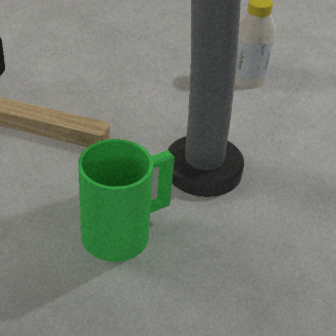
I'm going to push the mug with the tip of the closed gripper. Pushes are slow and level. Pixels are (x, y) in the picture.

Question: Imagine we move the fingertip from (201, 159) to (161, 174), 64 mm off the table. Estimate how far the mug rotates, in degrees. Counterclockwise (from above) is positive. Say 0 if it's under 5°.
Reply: 0
